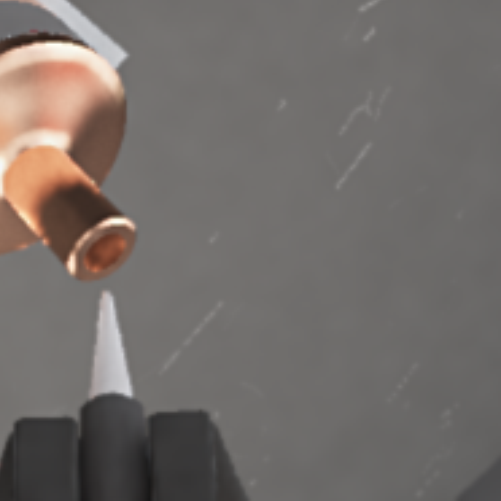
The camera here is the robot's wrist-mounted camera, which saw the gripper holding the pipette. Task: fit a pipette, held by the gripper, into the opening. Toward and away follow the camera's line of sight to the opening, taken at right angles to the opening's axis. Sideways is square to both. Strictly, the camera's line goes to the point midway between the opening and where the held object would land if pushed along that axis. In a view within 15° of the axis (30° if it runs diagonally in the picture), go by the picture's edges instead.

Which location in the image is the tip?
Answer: (106, 294)
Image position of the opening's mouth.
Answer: (104, 252)
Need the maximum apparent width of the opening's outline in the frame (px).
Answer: 48 px
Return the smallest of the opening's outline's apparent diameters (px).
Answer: 29 px
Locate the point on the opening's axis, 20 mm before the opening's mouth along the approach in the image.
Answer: (195, 350)
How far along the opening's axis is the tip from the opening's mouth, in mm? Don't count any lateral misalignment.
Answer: 4.5 mm
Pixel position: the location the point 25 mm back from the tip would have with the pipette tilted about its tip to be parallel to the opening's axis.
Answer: (224, 423)
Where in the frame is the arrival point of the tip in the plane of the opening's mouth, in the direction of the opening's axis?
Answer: (87, 273)
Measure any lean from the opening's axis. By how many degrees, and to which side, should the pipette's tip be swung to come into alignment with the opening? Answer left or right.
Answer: 29 degrees, left
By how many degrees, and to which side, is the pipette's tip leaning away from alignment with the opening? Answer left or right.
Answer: 29 degrees, right
